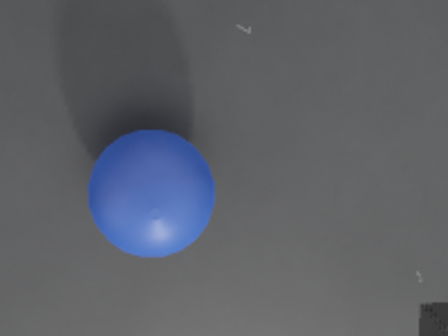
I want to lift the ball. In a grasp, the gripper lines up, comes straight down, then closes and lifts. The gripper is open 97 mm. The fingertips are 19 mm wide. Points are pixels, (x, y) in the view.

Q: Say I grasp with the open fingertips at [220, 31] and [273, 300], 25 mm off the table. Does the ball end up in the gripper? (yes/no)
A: no
